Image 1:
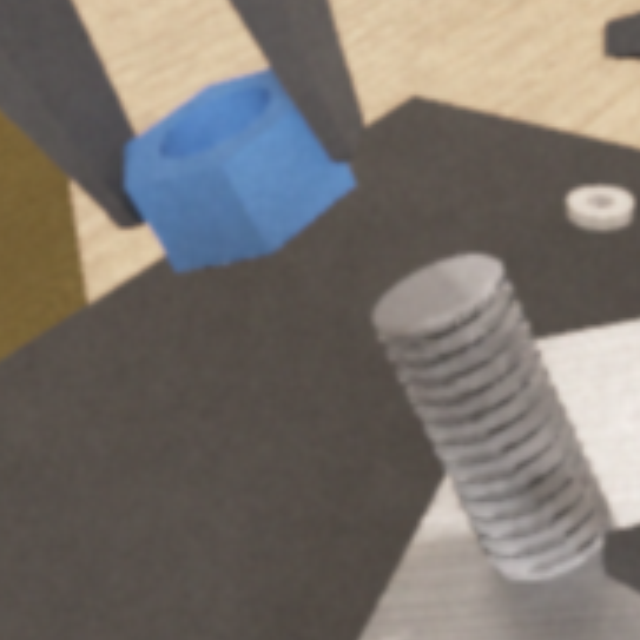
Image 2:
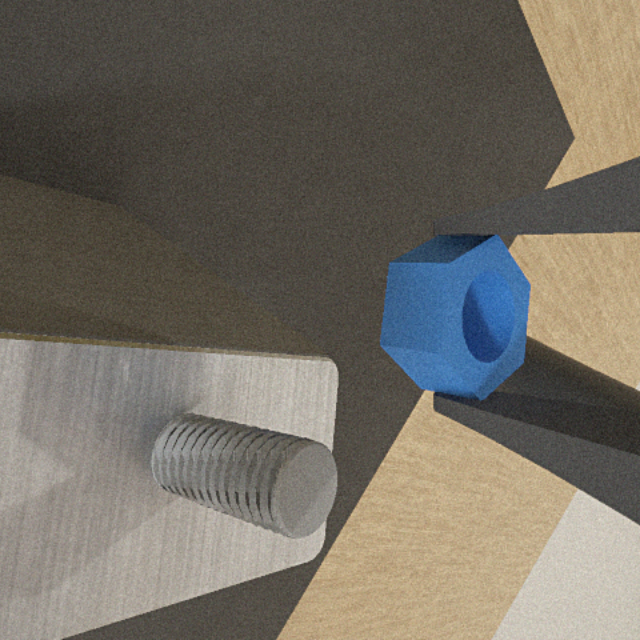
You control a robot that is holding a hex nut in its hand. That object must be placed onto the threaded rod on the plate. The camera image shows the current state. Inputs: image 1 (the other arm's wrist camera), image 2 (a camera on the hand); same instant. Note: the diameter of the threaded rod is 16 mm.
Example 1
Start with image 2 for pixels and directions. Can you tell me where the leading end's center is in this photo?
(428, 311)
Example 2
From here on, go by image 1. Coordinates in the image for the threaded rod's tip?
(434, 289)
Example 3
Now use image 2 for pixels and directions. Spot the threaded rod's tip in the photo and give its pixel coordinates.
(310, 489)
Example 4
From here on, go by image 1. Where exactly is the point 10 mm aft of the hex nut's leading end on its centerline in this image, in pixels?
(227, 144)
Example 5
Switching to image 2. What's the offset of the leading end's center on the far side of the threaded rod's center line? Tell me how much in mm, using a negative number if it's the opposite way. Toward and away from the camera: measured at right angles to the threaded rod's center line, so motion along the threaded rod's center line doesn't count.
+19.4
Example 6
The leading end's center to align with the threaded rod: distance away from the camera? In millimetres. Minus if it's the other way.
-19.4
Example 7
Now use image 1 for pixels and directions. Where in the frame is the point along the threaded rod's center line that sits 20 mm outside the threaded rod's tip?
(359, 128)
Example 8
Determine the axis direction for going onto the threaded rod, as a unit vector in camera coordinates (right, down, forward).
[0.41, 0.87, 0.26]
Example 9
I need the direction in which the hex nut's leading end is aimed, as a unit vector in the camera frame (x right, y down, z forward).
[0.42, 0.81, 0.40]
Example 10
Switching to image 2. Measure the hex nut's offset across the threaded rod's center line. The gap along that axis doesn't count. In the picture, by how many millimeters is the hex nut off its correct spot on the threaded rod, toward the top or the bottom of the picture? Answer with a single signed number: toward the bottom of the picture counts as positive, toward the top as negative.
-33.6 mm
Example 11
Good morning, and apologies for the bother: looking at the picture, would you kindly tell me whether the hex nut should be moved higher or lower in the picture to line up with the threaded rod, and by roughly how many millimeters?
Lower, by 33.6 mm
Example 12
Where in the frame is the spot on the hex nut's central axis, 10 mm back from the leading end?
(472, 314)
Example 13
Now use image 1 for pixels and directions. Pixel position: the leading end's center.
(261, 206)
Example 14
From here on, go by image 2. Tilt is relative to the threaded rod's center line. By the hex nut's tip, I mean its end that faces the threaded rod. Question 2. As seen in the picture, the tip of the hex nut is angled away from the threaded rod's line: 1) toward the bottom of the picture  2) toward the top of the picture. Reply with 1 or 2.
2
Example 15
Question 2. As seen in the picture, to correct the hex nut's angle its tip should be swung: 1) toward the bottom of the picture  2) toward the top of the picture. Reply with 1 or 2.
1
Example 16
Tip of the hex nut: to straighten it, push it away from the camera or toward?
Toward
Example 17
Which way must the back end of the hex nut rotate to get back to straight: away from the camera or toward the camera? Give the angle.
Away from the camera, 8°
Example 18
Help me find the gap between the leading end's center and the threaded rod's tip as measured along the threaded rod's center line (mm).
7.3
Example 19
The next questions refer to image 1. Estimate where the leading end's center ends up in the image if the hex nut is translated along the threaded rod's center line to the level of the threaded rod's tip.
(284, 253)
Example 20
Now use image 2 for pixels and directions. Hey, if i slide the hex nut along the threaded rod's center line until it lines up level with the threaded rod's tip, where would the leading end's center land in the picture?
(396, 310)
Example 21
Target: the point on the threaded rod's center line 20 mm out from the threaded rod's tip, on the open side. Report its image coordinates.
(414, 520)
